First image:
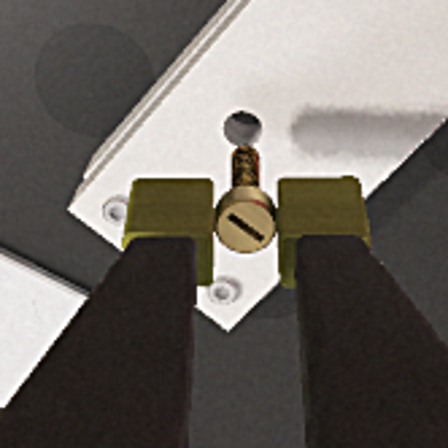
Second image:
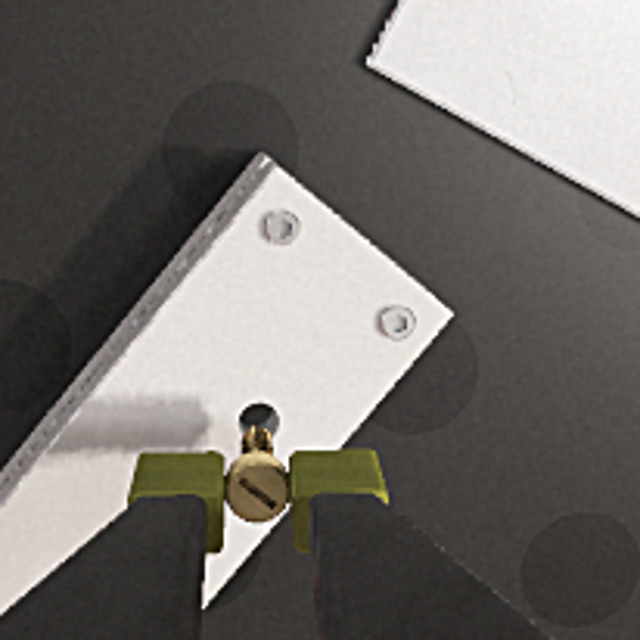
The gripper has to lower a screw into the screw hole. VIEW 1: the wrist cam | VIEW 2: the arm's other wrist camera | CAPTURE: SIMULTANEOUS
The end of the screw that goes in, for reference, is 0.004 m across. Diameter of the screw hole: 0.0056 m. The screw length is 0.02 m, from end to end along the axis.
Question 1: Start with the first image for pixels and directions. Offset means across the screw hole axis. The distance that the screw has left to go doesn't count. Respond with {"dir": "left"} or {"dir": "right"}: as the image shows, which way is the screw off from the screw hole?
{"dir": "right"}
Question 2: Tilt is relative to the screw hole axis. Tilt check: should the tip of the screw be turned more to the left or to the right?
right
